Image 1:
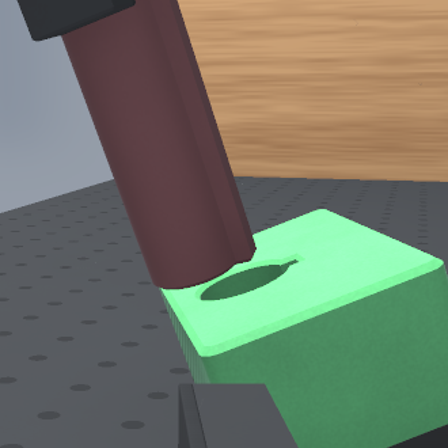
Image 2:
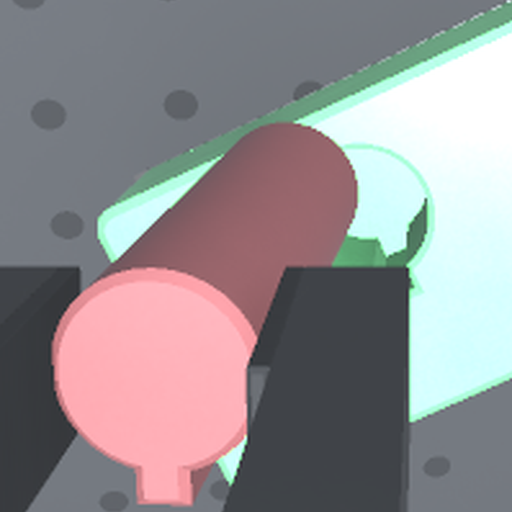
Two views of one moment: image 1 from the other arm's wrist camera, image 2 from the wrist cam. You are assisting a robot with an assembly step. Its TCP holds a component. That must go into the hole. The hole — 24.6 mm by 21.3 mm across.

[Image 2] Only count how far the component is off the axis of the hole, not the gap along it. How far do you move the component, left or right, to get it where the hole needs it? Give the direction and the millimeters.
9.9 mm right

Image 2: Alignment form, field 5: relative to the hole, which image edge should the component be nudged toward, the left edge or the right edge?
Right edge

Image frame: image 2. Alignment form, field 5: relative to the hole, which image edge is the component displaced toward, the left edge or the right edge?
Left edge

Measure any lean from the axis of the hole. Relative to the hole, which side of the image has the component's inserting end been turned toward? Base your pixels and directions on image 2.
Right

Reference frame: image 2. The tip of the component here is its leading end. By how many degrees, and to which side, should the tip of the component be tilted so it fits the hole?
5° to the left

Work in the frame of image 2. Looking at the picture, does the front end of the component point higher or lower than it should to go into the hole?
higher

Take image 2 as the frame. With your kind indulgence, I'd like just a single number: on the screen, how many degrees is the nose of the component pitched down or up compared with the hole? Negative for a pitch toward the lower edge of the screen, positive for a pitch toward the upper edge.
+2°

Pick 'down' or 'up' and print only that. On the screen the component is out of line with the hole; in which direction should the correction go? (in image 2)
down

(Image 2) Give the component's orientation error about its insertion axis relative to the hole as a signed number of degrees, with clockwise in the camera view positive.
25°

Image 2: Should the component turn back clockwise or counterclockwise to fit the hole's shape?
counterclockwise
